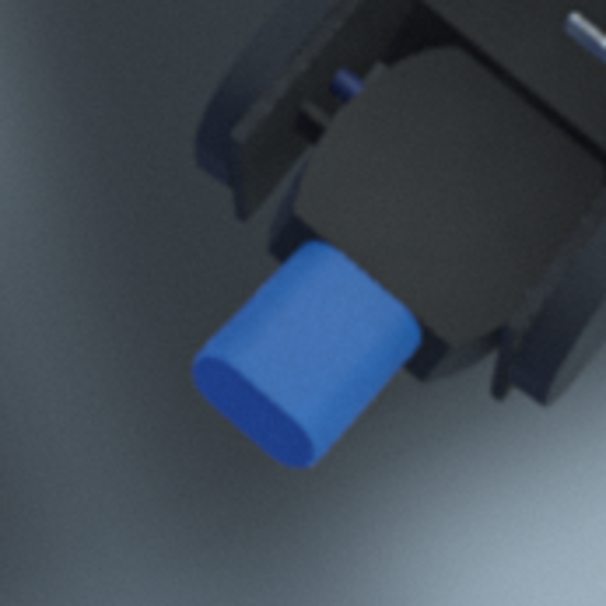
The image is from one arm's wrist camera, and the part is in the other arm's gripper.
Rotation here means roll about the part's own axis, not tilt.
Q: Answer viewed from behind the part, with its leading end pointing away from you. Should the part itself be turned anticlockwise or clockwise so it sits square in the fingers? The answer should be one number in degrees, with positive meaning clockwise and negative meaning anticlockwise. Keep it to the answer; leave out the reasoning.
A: 10.1
